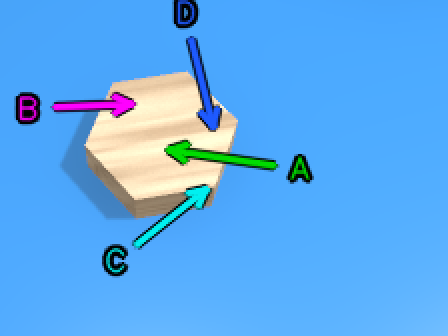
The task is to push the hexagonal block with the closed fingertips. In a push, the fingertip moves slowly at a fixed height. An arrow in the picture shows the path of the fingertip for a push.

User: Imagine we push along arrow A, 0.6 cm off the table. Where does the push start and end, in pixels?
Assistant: From (273, 165) to (170, 150)

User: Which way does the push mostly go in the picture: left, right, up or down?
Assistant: left

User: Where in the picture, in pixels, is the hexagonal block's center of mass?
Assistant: (161, 144)

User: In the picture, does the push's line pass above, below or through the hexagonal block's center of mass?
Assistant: Through it

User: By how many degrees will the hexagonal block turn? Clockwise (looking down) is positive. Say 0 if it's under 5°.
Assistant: 0
